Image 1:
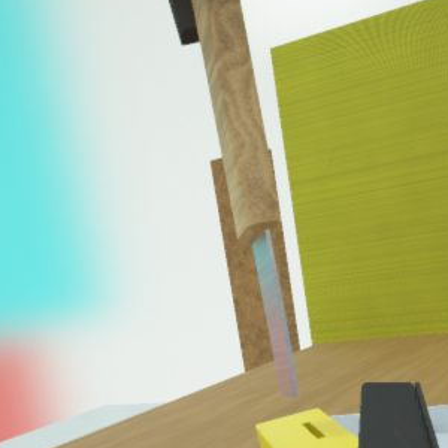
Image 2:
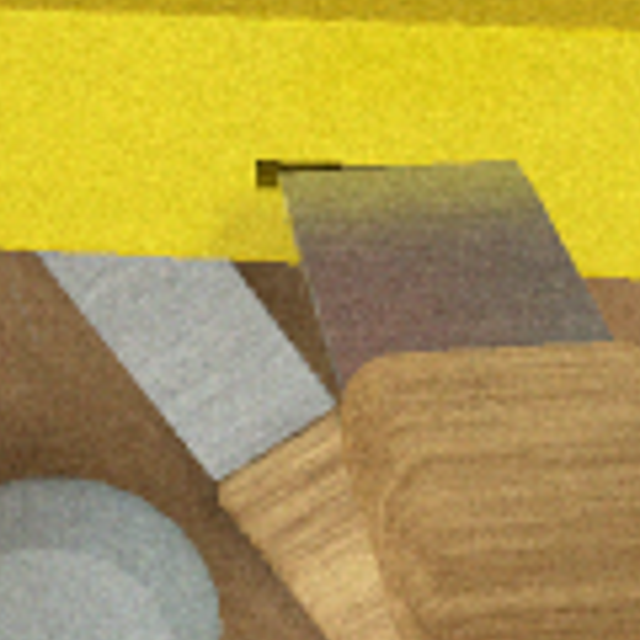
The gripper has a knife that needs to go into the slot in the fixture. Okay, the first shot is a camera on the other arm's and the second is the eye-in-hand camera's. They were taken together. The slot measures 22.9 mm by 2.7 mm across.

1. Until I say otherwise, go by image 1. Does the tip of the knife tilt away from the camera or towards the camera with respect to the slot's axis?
towards

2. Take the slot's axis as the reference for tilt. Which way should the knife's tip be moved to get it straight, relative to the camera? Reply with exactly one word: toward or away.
away

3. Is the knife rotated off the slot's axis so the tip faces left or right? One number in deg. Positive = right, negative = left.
-2.2

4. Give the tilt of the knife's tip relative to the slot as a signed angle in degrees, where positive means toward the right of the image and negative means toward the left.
-2.2°

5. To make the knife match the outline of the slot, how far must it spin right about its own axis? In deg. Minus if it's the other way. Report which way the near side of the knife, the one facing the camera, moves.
-3.2

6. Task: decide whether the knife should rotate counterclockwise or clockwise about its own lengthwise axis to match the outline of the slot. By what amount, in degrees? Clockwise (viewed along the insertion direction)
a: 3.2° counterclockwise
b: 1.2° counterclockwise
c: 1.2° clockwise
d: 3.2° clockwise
d

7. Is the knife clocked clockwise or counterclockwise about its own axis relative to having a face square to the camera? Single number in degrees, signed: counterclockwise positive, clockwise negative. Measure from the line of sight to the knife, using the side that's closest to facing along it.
12.3

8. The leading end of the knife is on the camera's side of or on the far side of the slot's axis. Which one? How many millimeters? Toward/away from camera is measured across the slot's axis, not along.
0.4 mm to the far side
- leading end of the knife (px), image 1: (290, 397)
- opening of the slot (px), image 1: (313, 429)
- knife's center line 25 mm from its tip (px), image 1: (275, 315)
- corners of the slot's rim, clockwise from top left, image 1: (301, 423), (309, 421), (326, 436), (317, 439)
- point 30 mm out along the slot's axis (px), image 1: (291, 334)
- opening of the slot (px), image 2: (378, 179)
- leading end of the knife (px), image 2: (395, 169)
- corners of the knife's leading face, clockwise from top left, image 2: (277, 173), (515, 159), (514, 165), (277, 180)
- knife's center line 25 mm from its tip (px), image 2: (442, 279)
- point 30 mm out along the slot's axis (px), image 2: (379, 285)
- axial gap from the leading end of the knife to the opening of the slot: 11.4 mm
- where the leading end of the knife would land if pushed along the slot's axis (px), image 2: (394, 133)
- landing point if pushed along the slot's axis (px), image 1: (298, 432)

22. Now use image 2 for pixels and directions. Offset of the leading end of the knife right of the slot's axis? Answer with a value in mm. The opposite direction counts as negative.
1.6

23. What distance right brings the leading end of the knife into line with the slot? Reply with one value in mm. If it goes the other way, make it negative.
-1.6
